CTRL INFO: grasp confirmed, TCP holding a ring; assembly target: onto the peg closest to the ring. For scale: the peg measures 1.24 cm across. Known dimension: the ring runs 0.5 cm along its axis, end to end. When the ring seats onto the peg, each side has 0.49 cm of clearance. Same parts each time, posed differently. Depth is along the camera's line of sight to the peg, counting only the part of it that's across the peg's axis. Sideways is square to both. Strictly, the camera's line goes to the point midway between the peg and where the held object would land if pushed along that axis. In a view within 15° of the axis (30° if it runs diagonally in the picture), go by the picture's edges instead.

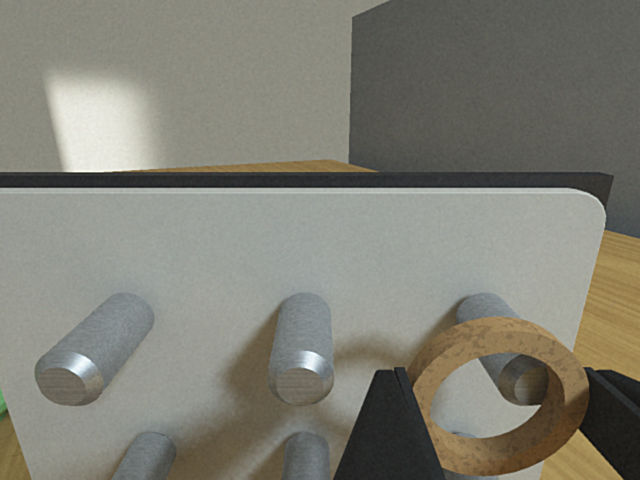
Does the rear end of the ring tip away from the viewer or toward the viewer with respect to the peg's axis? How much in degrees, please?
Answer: 0°

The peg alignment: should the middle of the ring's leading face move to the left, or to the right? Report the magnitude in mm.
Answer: 8 mm right
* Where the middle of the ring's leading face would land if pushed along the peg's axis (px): [484, 388]

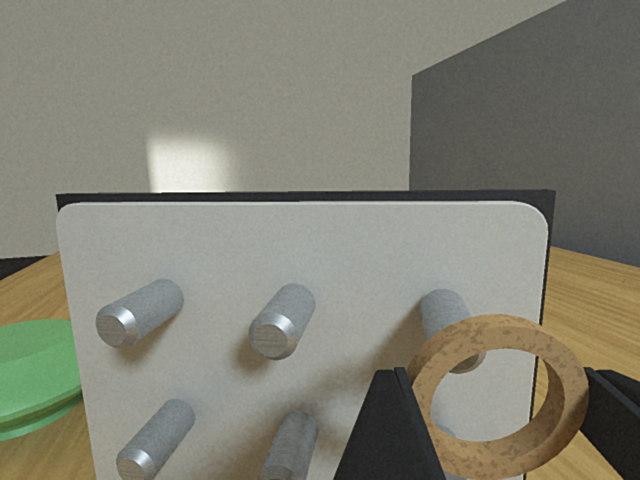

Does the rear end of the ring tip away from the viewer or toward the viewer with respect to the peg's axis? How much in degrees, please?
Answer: 7° away

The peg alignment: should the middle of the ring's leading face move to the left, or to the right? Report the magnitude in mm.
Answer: 2 mm left
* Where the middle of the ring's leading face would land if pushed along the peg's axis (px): [468, 350]

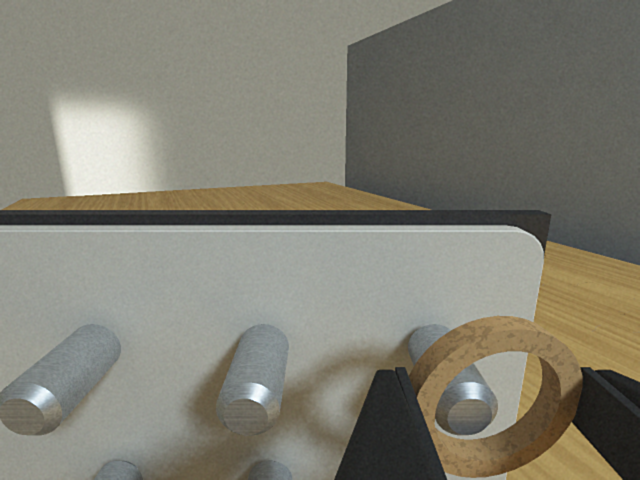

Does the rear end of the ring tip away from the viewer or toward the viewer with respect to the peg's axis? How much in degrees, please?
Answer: 5° away

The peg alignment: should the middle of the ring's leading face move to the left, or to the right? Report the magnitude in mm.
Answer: 5 mm left
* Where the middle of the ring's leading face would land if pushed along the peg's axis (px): [478, 382]

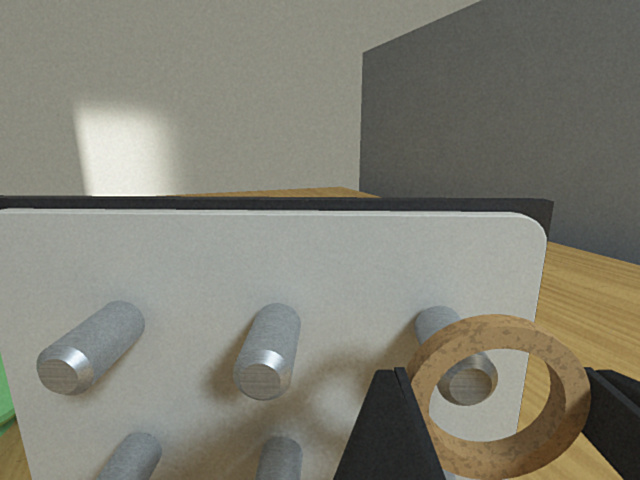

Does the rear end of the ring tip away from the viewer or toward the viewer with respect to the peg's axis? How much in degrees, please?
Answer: 0°

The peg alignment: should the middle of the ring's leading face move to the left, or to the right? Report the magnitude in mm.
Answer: 2 mm left
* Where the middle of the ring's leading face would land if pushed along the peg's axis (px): [471, 366]
